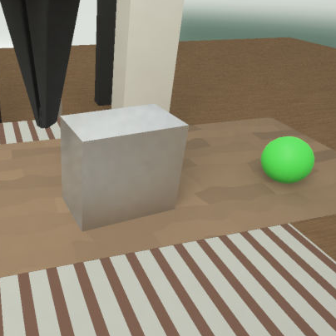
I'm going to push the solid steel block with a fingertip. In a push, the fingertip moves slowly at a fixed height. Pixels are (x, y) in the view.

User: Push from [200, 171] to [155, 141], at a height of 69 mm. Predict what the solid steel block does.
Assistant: It slides, and turns counterclockwise by about 30° (seen from above).
